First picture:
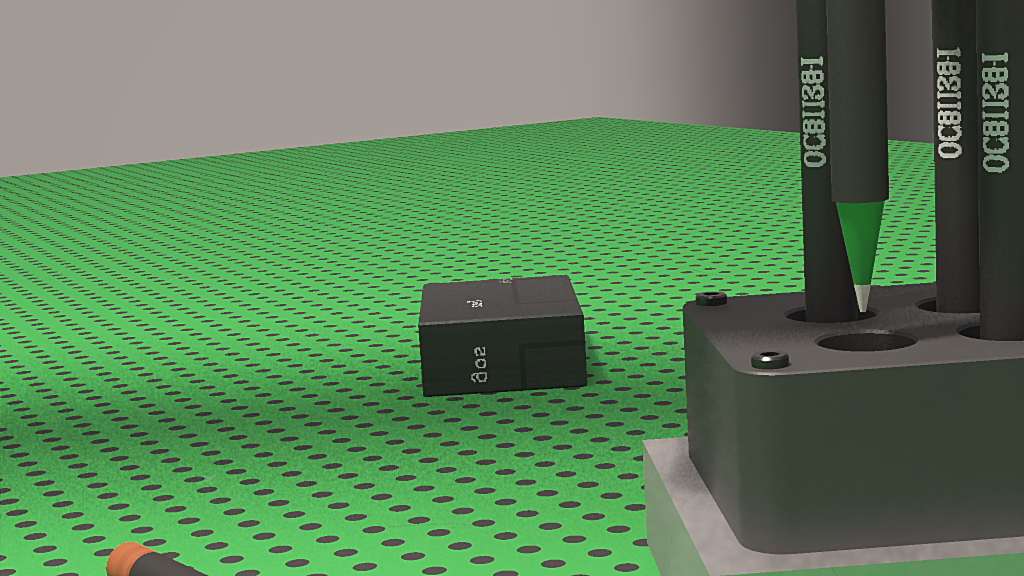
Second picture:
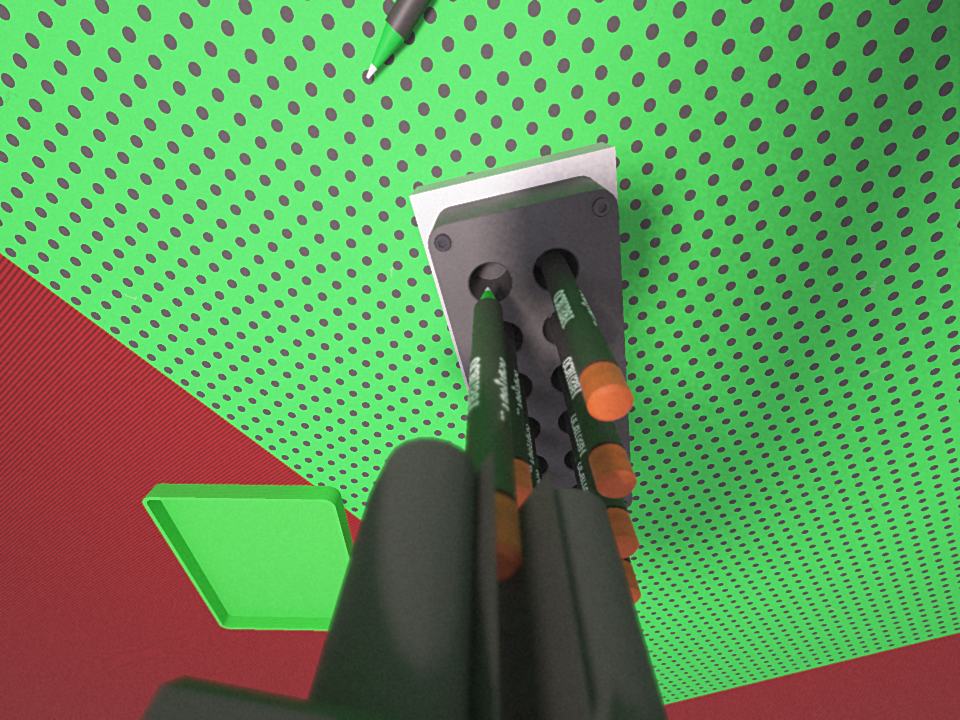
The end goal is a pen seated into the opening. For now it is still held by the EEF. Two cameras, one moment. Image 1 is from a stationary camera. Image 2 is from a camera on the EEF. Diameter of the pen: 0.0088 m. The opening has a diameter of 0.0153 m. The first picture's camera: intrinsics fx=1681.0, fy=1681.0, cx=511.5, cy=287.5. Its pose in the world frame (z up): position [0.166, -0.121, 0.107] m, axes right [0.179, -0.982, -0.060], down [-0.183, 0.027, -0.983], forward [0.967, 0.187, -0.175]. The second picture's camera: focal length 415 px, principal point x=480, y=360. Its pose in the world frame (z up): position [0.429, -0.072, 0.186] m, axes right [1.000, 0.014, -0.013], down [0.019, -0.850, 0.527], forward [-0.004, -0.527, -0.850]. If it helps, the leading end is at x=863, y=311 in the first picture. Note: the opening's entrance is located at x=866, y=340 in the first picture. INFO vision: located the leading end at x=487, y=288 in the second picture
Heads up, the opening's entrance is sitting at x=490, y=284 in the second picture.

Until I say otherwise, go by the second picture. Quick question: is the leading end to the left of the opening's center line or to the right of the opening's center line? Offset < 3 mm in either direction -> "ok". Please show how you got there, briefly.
Leading end at x=487, y=288, opening at x=490, y=284
Gap along the axis ≈ 4.8 mm
Pushed straight in, it lands at x=487, y=283
Its miss has a component of 2.6 px left
Scale that way ≈ 2.86 px/mm
Offset = 2.6 / 2.86 = 0.9 mm
Final answer: ok
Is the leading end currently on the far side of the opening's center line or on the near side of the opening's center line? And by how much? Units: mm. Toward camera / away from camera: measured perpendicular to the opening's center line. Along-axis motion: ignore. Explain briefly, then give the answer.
The second picture: leading end at x=487, y=288, opening at x=490, y=284
The first picture: leading end at x=863, y=311, opening at x=866, y=340
Let g be the gap along the axis, d the offset away from the second picture's camera, and s the offset to the right in the second picture
s ≈ -0.9 mm
In the second picture it looks 1.4 mm out along the axis: 0.37 g + 0.93 d + 0.01 s = 1.4
In the first picture it looks 4.5 mm out along the axis: 0.98 g + 0.01 d + 0.21 s = 4.5
Solving: g = 4.8 mm, d = -0.4 mm
Final answer: near side, 0.4 mm
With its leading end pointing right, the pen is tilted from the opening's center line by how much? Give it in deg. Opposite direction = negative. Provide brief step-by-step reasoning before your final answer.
Leading end at x=487, y=288
50 mm back along its center line: x=488, y=368
If it were straight, that would be at x=488, y=368
The difference has a component of 0.0 px left
At about 4.21 px/mm, that's 0.0 / 4.21 = 0.0 mm
Its rear end leans asin(0.0 / 50) = 0° that way
Final answer: 0
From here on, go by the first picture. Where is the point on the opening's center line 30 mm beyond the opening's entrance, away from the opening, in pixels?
x=861, y=151
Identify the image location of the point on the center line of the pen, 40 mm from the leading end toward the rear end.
x=856, y=55
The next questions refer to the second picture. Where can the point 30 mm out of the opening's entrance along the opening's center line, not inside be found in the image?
x=491, y=323
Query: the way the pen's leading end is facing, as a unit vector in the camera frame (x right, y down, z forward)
[0.01, -0.53, 0.85]
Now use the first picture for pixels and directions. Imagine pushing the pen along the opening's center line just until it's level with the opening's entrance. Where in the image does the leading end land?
x=863, y=341
